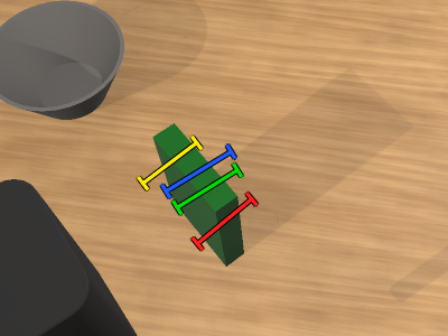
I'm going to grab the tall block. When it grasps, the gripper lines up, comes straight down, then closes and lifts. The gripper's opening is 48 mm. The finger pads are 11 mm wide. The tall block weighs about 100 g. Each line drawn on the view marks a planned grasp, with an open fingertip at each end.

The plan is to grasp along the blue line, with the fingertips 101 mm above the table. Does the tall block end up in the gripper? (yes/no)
no
